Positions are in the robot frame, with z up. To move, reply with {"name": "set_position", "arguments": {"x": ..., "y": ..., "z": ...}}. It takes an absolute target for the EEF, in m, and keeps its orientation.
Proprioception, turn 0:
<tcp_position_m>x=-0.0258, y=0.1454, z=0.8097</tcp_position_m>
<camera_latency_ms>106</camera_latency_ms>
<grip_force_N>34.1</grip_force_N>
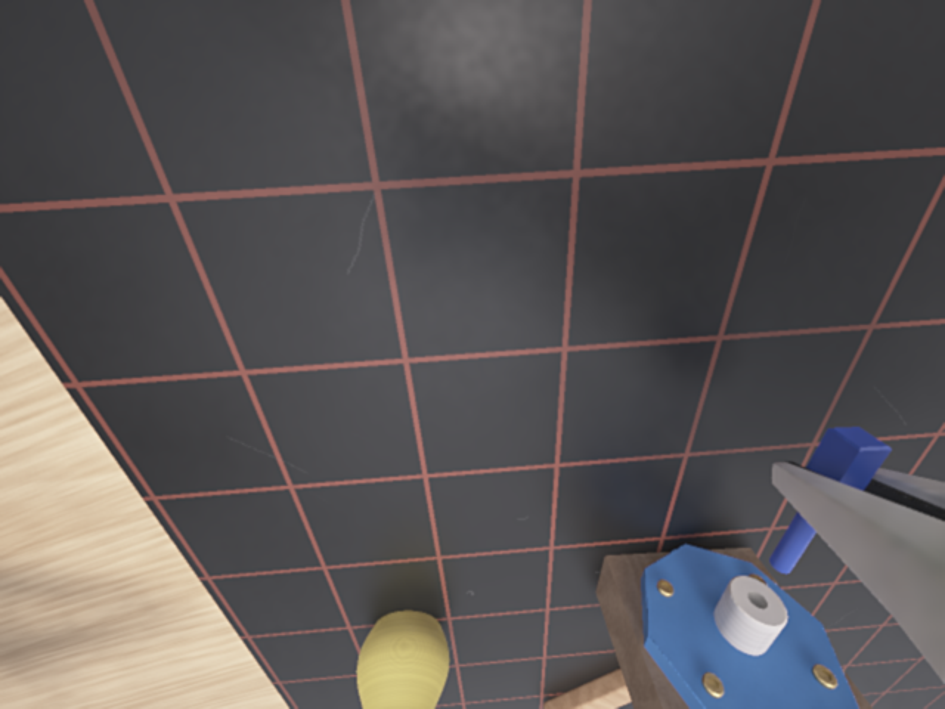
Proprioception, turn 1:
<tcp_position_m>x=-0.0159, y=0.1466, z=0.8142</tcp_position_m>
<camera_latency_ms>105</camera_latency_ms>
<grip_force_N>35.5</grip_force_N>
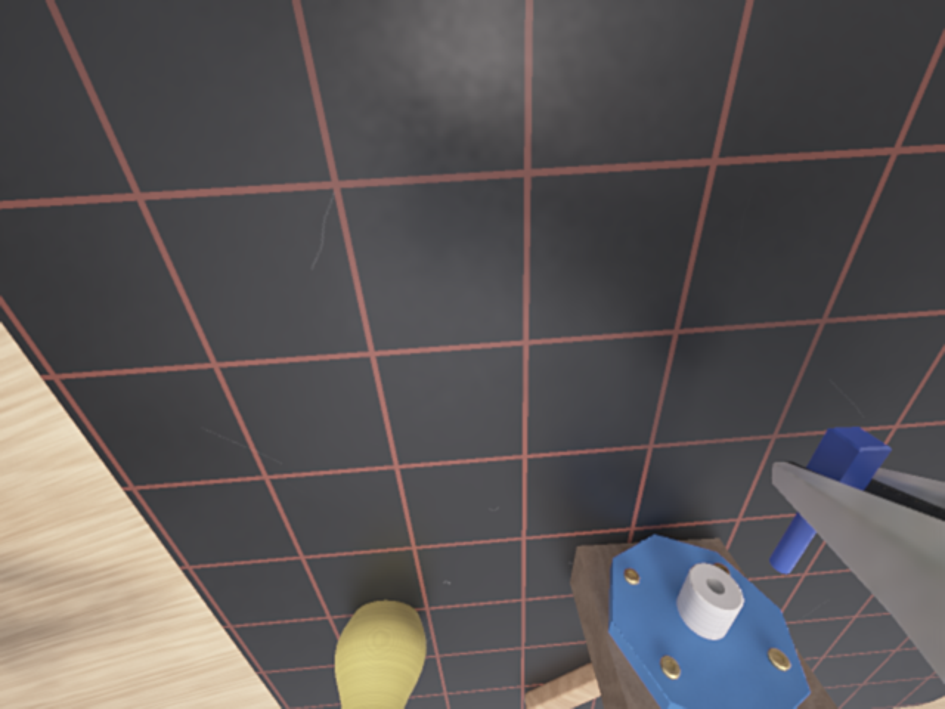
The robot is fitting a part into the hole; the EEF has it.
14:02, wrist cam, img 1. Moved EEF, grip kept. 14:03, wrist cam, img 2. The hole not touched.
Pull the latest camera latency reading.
105 ms
